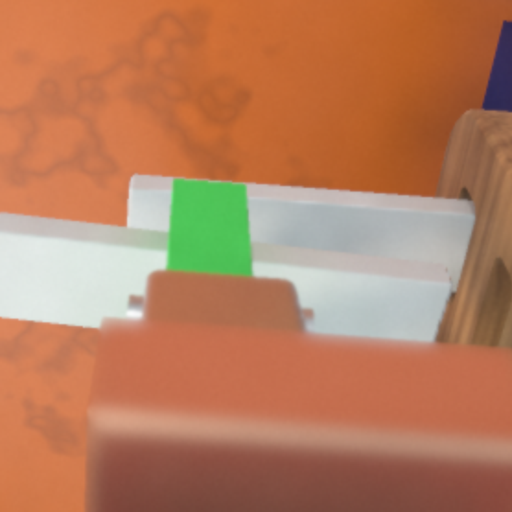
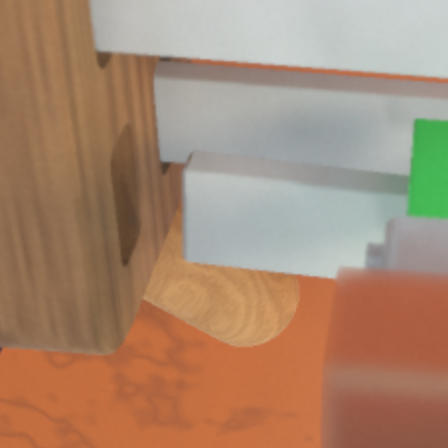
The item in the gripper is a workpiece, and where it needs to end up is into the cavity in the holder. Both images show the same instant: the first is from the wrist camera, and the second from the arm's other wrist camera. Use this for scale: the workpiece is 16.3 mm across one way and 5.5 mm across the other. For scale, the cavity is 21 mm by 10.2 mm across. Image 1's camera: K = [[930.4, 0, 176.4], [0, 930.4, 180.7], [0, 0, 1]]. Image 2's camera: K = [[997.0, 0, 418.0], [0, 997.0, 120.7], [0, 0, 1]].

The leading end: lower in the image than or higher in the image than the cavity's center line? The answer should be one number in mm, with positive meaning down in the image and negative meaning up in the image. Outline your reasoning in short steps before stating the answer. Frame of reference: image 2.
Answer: Leading end at (186, 206), cavity at (126, 195)
Gap along the axis ≈ 8.5 mm
Pushed straight in, it lands at (126, 201)
Its miss has a component of 5.6 px down in the image
Scale that way ≈ 7.03 px/mm
Offset = 5.6 / 7.03 = 0.8 mm
=> 0.8

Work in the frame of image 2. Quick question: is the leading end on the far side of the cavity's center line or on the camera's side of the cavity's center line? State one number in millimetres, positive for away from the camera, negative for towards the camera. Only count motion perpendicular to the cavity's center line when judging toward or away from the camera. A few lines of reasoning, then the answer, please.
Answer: Image 2: leading end at (186, 206), cavity at (126, 195)
Image 1: leading end at (437, 315), cavity at (490, 323)
Let g be the gap along the axis, d the offset away from image 2's camera, and s the offset downward in image 2
s ≈ 0.8 mm
In image 2 it looks 8.3 mm out along the axis: 0.96 g + 0.27 d = 8.3
In image 1 it looks -0.5 mm across the axis (down is positive): -0.96 d - 0.26 s = -0.5
Solving: g = 8.6 mm, d = 0.3 mm
=> 0.3

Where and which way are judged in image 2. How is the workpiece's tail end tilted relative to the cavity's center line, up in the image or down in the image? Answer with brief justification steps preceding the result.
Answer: Leading end at (186, 206)
20 mm back along its center line: (325, 222)
If it were straight, that would be at (325, 216)
The difference has a component of 5.4 px down in the image
At about 7.0 px/mm, that's 5.4 / 7.0 = 0.8 mm
Its tail end leans asin(0.8 / 20) = 2° that way, so its leading end points up in the image
=> down

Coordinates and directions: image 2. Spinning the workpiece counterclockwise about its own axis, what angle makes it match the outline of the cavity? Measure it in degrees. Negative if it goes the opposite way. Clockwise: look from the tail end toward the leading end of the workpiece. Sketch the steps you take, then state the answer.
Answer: Across its leading end, its midline runs from (186, 162) to (186, 247)
Matched to the cavity, that would run from (185, 163) to (186, 246)
So it's rolled about 2° clockwise
=> 2

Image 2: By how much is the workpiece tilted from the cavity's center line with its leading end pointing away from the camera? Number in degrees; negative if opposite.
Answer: -2

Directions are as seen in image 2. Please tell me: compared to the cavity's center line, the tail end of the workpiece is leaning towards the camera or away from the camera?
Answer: away
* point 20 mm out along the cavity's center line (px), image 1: (363, 313)
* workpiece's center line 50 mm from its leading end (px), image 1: (118, 279)
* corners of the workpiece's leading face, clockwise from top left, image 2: (189, 153), (189, 238), (182, 257), (182, 170)
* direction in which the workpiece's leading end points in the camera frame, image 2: [-0.99, -0.12, -0.03]
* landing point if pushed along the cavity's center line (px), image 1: (491, 320)

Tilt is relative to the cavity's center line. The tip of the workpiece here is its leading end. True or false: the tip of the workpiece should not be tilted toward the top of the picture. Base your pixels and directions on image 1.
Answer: False

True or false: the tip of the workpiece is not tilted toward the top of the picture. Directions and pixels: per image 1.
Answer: True
